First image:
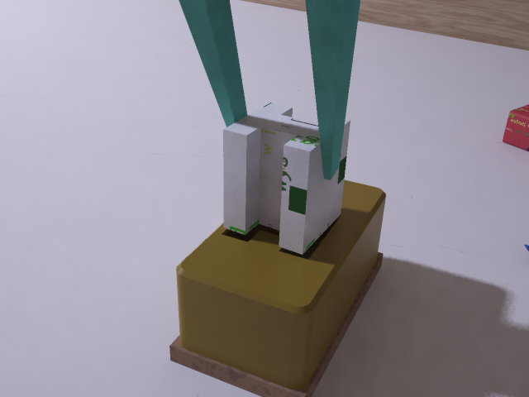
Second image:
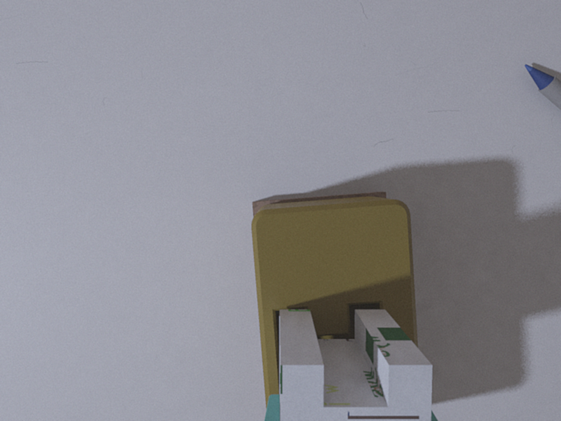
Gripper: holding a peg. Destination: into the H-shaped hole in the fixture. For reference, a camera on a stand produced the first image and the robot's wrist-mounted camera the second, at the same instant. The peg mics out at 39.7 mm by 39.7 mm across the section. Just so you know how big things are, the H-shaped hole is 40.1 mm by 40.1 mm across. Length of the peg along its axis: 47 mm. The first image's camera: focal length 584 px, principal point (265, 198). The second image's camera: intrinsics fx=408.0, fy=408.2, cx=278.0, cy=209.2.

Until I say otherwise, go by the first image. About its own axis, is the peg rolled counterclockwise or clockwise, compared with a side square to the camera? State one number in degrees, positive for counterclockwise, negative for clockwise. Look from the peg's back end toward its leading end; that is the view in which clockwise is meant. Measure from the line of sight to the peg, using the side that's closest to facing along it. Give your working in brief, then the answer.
Across its leading end, its midline runs from (247, 209) to (322, 233)
Square to the camera, that would run from (240, 218) to (326, 223)
So it's rolled about 27° clockwise
Answer: -27
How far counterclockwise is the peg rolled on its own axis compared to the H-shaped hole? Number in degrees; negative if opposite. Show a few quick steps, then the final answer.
Across its leading end, its midline runs from (247, 209) to (322, 233)
Matched to the H-shaped hole, that would run from (245, 210) to (323, 231)
So it's rolled about 4° clockwise
Answer: -4
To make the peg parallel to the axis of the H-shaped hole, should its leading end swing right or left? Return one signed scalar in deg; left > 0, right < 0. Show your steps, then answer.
Leading end at (283, 220)
30 mm back along its center line: (286, 161)
If it were straight, that would be at (286, 161)
The difference has a component of 0.0 px left
At about 2.29 px/mm, that's 0.0 / 2.29 = 0.0 mm
Its back end leans asin(0.0 / 30) = 0° that way
Answer: 0
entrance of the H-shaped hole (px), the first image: (283, 224)
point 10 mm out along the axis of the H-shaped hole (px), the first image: (284, 205)
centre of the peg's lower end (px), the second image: (331, 360)
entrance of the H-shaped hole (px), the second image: (331, 358)
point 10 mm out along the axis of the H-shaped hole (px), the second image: (334, 370)
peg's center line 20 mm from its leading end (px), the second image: (339, 387)
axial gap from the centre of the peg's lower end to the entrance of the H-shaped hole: 1.9 mm
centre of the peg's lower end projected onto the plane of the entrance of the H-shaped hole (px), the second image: (331, 358)
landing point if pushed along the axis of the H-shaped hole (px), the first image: (283, 224)
